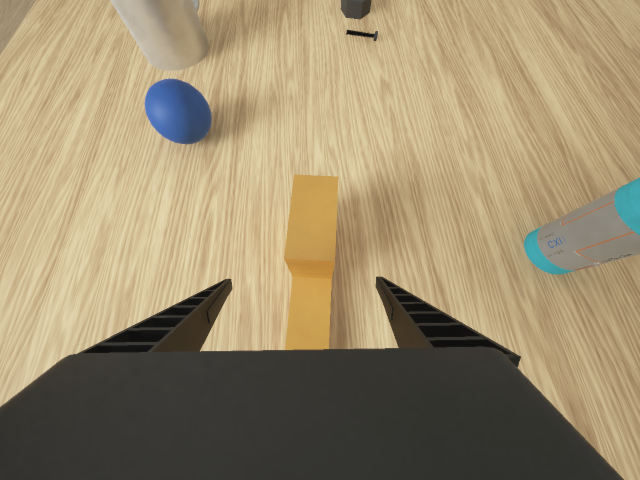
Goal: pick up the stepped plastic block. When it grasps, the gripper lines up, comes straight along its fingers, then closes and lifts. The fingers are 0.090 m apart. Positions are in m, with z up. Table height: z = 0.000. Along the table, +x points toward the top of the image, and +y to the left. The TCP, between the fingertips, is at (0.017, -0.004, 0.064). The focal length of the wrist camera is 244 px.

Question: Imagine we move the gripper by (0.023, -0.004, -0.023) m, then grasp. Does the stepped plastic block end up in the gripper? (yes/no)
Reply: yes
